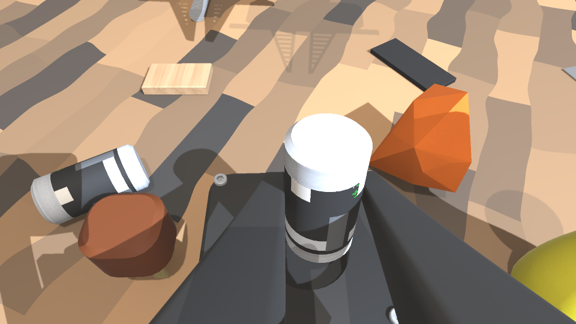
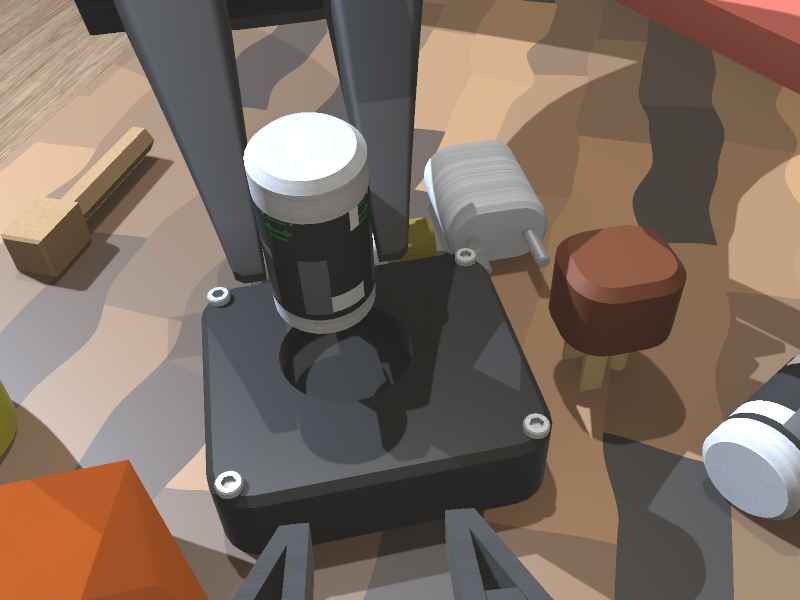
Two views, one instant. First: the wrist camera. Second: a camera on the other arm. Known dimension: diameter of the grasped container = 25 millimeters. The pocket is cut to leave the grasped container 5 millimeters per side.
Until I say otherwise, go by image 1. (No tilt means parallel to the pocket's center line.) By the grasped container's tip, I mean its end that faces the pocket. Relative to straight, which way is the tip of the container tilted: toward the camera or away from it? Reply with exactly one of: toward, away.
toward
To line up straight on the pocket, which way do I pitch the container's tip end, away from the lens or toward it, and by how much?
Away from the lens, 8°
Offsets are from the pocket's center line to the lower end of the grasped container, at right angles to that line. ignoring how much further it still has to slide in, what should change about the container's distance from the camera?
make it farther
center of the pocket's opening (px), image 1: [307, 247]
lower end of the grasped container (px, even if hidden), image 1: [318, 235]
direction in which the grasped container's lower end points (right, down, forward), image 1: [0.00, 0.72, 0.69]
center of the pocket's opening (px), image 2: [345, 350]
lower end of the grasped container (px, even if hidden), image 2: [325, 298]
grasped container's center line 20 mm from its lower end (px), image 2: [318, 243]
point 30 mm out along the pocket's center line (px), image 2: [335, 262]
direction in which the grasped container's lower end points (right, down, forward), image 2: [0.01, 0.62, 0.78]
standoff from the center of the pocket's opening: 16.8 mm
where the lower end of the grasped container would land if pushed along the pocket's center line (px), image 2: [332, 344]
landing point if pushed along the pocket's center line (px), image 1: [315, 254]
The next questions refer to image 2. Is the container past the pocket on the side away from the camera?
Yes
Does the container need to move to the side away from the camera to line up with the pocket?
No
